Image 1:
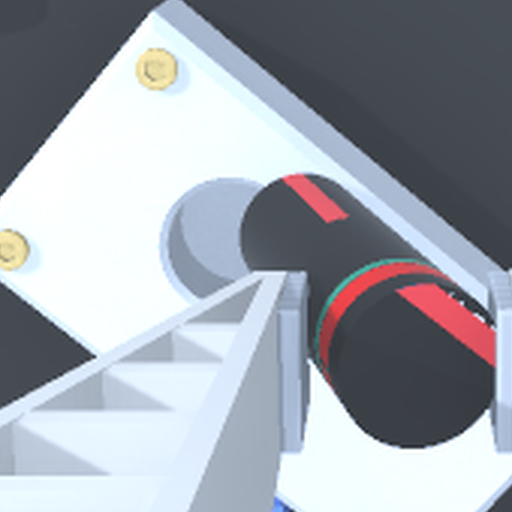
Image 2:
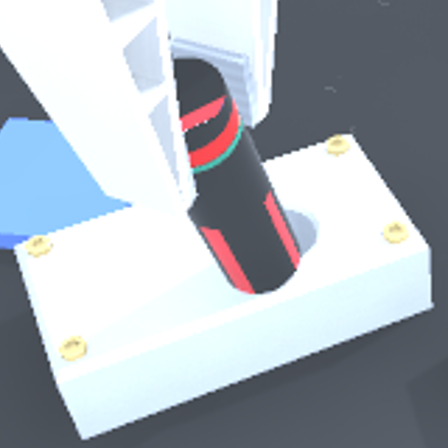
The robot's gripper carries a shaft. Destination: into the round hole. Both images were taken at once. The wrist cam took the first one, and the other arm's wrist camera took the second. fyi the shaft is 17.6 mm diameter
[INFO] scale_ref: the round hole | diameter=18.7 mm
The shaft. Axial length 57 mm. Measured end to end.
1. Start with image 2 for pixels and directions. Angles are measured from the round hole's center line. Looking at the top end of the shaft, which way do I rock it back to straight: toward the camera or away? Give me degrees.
Away from the camera, 14°
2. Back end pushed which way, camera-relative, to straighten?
Away from the camera.
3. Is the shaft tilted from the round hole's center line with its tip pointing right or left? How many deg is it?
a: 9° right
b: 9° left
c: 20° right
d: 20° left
a
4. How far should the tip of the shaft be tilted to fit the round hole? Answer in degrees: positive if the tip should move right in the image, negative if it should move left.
-9°
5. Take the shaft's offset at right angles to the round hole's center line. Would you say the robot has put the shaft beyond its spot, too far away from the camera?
No
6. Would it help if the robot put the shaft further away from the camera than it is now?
Yes
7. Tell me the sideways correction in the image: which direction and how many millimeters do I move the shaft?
Right, 3.9 mm
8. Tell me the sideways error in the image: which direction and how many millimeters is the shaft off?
Left, 3.9 mm
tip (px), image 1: [301, 235]
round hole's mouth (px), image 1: [232, 248]
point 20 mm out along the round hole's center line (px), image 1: [214, 292]
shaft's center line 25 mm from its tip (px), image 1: [345, 283]
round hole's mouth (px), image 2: [274, 233]
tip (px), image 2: [261, 258]
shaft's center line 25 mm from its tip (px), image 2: [228, 196]
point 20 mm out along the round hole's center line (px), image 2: [261, 165]
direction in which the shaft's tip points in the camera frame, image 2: [0.16, 0.44, 0.88]
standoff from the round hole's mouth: 2.6 mm
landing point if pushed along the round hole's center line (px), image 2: [263, 266]
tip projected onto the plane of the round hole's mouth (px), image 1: [303, 230]
